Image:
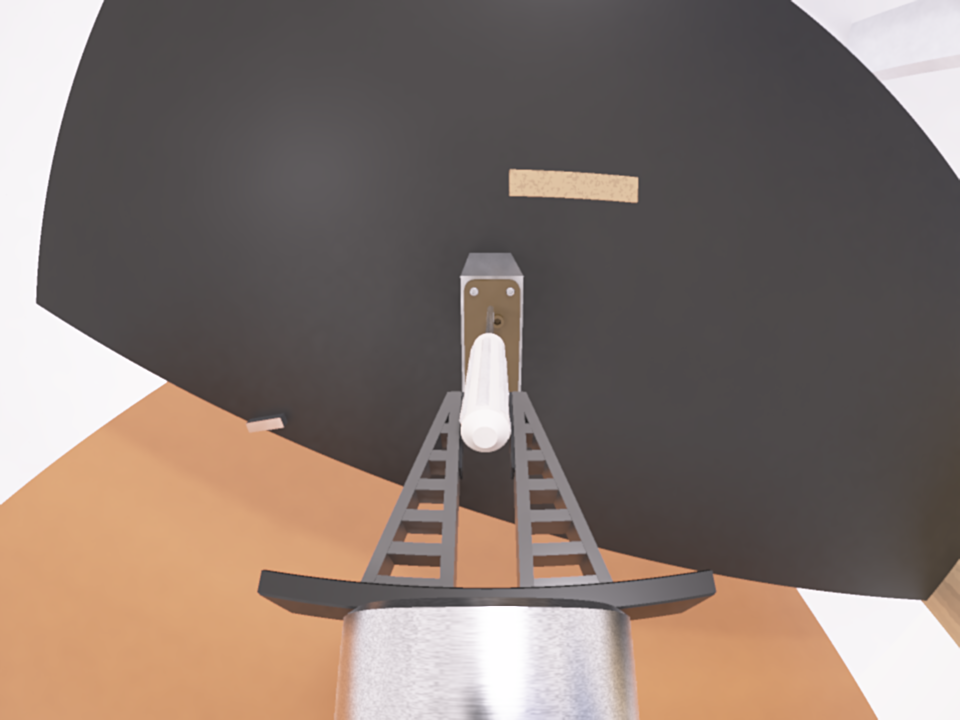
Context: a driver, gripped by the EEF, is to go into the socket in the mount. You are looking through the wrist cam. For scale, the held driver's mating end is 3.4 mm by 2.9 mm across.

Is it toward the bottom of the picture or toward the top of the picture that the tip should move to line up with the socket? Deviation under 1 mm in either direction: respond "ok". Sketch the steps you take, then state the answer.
Tip at (490, 308), socket at (497, 321)
Gap along the axis ≈ 1.0 mm
Pushed straight in, it lands at (490, 308)
Its miss has a component of 13.8 px toward the top of the picture
Scale that way ≈ 1.87 px/mm
Offset = 13.8 / 1.87 = 7.4 mm
Final answer: Down
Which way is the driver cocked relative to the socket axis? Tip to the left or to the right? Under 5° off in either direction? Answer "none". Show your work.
Tip at (490, 308)
50 mm back along its center line: (489, 336)
If it were straight, that would be at (491, 335)
The difference has a component of 2.2 px to the left
At about 2.46 px/mm, that's 2.2 / 2.46 = 0.9 mm
Its tail end leans asin(0.9 / 50) = 1° that way, so its tip points to the right
Final answer: none
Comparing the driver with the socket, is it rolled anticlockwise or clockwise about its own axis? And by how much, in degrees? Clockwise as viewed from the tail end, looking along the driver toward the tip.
Can't tell exactly from this view: probably between 20° clockwise and 18° anticlockwise. I'd look again from closer, or from another side.
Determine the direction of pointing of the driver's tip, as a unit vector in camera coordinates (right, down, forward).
[0.02, -0.33, 0.94]
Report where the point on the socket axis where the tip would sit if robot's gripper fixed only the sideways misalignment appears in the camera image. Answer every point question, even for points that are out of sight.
(497, 322)
